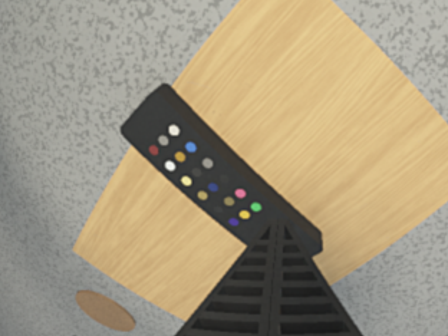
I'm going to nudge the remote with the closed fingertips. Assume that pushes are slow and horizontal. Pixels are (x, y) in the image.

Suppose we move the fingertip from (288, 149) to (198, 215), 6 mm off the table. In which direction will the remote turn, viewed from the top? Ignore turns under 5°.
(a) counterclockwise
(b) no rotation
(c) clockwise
c
